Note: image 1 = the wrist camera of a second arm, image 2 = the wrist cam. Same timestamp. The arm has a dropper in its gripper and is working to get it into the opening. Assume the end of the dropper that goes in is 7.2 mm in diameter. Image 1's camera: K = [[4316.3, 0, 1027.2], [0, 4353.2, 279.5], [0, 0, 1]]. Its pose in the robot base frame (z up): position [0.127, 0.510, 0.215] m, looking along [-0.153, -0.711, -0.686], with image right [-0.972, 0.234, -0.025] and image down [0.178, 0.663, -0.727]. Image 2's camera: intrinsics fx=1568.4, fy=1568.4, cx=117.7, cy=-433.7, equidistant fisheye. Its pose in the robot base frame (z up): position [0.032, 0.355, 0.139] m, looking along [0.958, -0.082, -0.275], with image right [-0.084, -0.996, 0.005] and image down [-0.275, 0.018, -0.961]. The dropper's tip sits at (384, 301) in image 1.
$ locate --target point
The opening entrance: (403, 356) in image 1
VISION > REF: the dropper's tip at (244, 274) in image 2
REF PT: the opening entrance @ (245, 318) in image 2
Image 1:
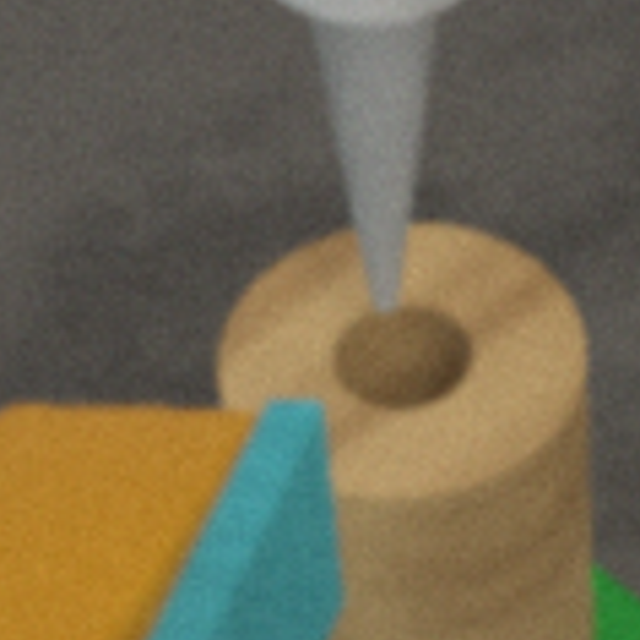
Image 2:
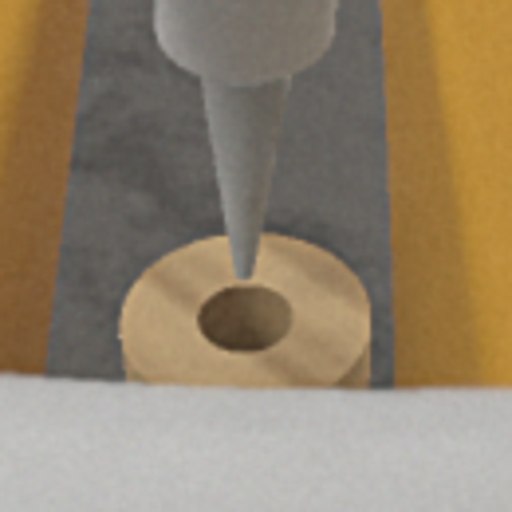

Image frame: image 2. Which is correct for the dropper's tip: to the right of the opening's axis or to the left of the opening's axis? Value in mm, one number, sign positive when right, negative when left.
0.0

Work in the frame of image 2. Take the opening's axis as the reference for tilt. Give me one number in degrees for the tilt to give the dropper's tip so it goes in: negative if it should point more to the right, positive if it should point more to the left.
-2.0°

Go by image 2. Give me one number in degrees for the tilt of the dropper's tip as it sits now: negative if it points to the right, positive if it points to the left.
+2.0°
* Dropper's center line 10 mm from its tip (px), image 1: (380, 167)
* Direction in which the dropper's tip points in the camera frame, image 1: [-0.08, 0.70, 0.71]
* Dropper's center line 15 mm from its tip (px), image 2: (245, 137)
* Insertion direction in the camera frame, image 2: [0.08, 0.94, 0.34]
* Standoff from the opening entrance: 4.5 mm
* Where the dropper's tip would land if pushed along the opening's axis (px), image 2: (245, 311)
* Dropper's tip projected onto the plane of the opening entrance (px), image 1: (389, 356)

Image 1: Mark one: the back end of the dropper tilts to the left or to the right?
right
